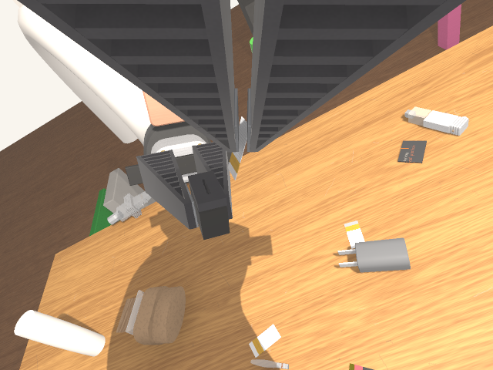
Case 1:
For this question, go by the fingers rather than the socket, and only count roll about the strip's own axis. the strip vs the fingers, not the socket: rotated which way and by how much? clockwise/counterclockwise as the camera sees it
counterclockwise, 18°
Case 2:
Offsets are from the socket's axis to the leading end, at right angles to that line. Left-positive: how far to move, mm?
14.6 mm
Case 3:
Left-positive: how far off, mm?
-14.6 mm
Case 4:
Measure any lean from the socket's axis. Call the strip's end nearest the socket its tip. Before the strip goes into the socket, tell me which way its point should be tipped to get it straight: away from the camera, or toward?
Away
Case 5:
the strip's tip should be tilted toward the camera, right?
no
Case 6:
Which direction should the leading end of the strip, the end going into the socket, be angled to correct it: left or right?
right
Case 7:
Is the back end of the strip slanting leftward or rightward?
It slants rightward.
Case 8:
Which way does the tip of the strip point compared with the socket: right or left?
Left
